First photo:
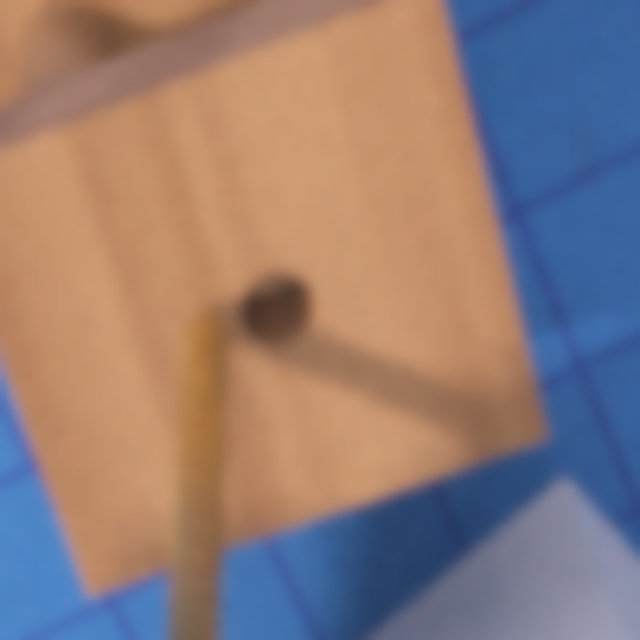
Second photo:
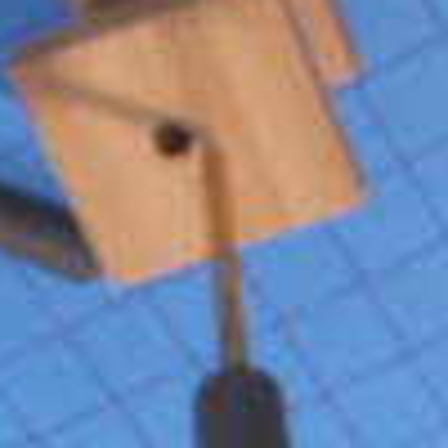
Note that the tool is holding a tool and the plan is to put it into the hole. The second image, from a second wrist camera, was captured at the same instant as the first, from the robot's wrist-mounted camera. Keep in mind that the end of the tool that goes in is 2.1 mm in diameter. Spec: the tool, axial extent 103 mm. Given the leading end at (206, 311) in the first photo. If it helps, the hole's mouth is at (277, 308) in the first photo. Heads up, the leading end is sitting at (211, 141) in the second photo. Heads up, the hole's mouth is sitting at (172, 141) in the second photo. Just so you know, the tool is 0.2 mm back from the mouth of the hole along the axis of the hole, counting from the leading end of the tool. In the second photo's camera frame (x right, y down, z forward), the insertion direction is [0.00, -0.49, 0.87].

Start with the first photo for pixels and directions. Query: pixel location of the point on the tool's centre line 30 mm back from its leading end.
(193, 626)
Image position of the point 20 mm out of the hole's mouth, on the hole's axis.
(320, 505)
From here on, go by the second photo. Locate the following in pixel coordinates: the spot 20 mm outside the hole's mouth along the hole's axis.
(155, 255)
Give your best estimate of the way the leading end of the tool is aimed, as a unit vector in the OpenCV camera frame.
[-0.09, -0.48, 0.87]
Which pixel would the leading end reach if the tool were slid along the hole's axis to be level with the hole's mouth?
(211, 140)
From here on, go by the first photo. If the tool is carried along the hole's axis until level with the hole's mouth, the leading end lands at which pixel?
(206, 310)
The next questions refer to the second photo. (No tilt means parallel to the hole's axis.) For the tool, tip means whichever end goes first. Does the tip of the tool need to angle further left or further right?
Further right
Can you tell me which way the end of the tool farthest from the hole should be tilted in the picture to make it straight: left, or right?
Left
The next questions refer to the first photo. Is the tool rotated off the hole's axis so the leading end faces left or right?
right
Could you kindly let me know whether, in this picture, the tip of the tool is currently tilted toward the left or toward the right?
The tip is tilted toward the right.
